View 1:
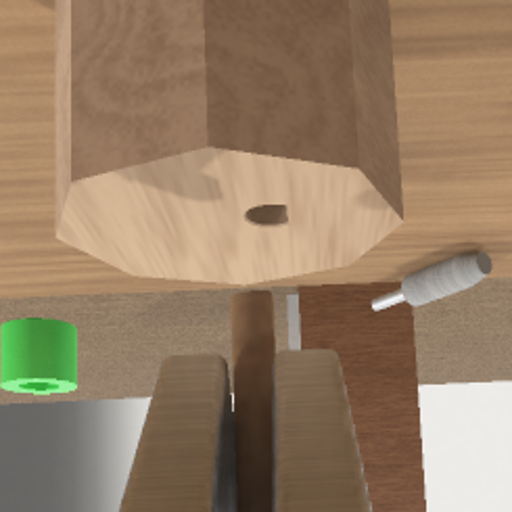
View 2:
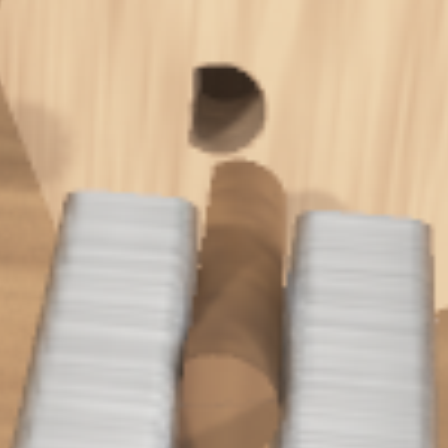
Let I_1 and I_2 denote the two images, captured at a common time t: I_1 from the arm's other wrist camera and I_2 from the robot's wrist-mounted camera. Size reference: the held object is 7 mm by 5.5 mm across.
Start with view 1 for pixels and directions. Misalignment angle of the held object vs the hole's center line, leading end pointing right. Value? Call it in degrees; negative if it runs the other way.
0
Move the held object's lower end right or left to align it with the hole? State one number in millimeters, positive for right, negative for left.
2.4
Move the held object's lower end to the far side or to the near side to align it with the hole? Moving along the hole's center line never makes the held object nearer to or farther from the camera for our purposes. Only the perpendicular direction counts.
far side
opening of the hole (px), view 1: x=272, y=216
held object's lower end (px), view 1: x=257, y=298
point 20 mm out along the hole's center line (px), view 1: x=278, y=359
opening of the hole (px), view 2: x=218, y=110
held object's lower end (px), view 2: x=238, y=206
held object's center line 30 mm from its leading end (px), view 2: x=218, y=394
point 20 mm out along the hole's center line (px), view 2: x=203, y=202
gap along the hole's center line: 12.4 mm
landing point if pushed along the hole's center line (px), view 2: x=244, y=149
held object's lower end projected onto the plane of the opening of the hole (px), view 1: x=253, y=208
